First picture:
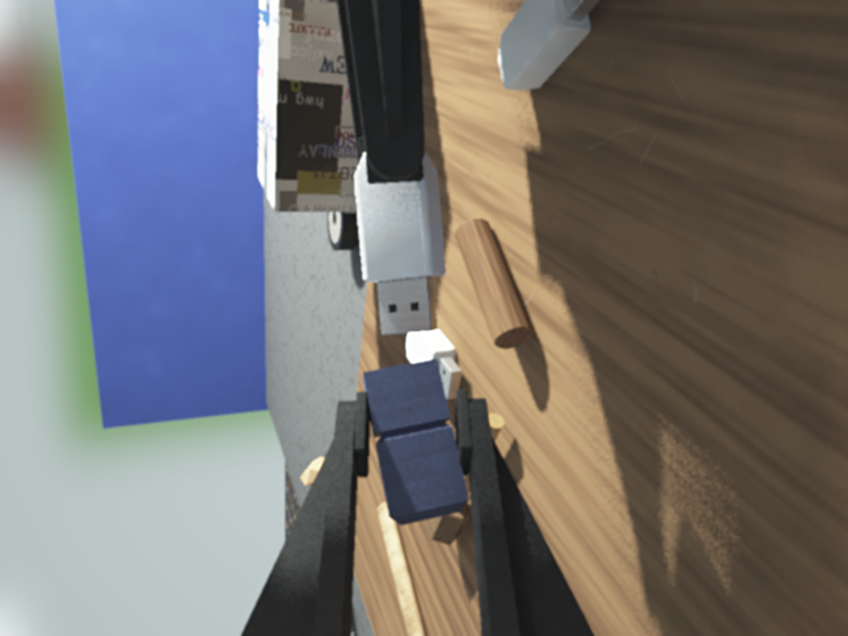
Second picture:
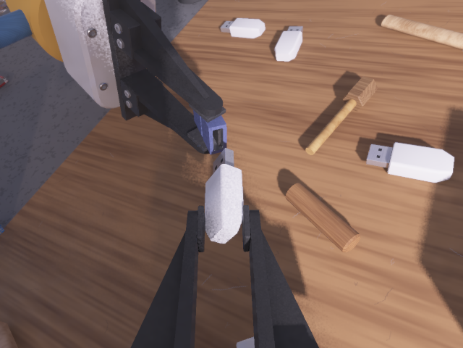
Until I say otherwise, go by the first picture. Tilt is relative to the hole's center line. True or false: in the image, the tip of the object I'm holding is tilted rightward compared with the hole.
False
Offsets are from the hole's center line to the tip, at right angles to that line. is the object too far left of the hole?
no
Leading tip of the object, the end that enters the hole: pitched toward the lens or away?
Away
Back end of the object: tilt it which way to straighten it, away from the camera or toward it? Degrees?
Away from the camera, 18°
